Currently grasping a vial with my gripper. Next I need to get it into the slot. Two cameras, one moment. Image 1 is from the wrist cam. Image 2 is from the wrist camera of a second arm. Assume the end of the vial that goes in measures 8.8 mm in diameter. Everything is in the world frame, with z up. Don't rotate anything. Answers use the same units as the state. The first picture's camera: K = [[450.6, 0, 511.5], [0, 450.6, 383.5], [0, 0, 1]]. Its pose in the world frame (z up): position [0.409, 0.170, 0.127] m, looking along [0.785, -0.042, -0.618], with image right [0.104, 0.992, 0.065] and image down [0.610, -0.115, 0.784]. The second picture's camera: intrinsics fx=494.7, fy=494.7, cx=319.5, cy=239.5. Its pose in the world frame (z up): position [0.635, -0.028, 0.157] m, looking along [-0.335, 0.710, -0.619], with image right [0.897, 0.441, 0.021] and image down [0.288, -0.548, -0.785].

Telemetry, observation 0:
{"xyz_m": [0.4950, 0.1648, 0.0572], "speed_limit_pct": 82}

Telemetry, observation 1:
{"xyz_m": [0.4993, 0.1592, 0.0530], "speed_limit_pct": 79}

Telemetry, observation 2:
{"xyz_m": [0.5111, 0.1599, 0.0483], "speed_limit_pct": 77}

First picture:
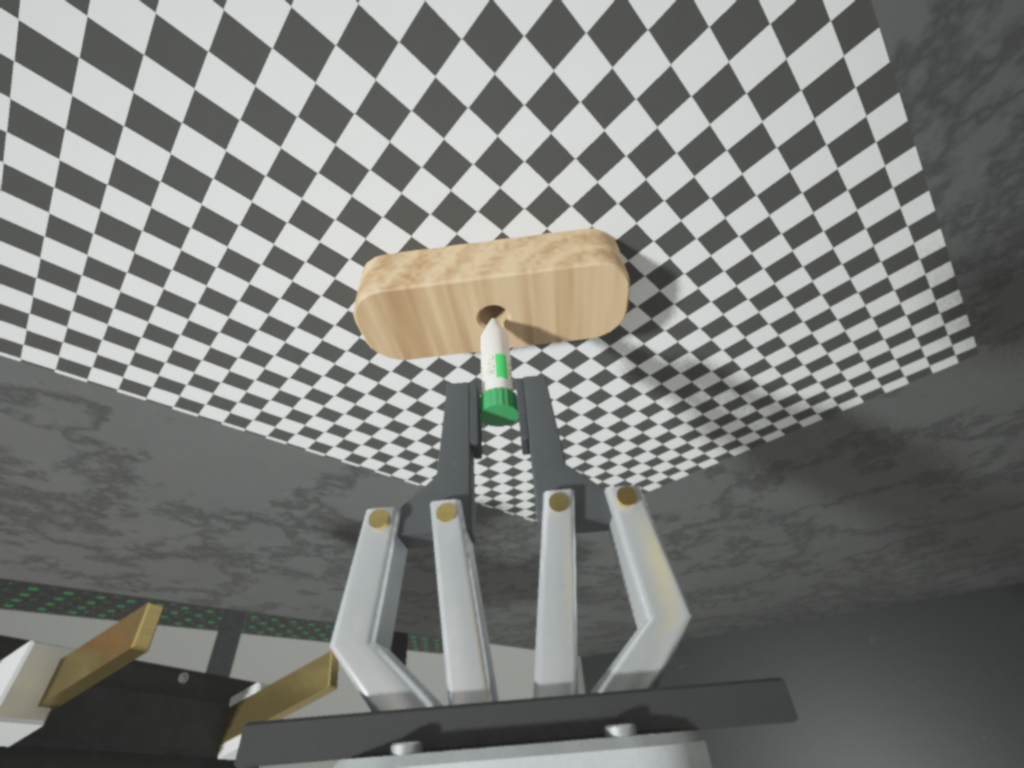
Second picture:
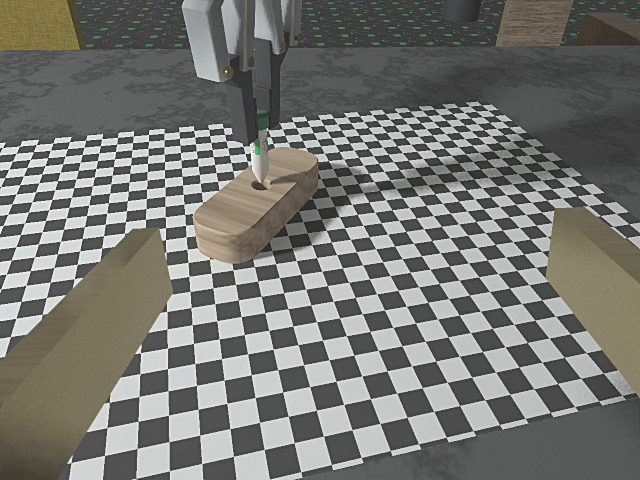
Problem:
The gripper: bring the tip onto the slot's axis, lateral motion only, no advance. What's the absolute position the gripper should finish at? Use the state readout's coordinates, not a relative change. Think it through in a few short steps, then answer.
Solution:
Now at [0.5111, 0.1599, 0.0483]
Move by [0.0001, 0.0000, 0.0000]
x: 0.5111 + 0.0001 = 0.5112
y: 0.1599 + 0.0000 = 0.1599
z: 0.0483 + 0.0000 = 0.0483
Final answer: [0.5112, 0.1599, 0.0483]
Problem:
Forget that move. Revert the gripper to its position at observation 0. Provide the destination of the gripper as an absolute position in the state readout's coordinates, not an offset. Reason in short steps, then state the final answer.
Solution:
Now at [0.5111, 0.1599, 0.0483]
Move by [-0.0161, 0.0049, 0.0089]
x: 0.5111 - 0.0161 = 0.4950
y: 0.1599 + 0.0049 = 0.1648
z: 0.0483 + 0.0089 = 0.0572
Final answer: [0.4950, 0.1648, 0.0572]
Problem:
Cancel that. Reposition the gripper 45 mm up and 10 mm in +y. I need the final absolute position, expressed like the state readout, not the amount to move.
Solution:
[0.5111, 0.1699, 0.0933]
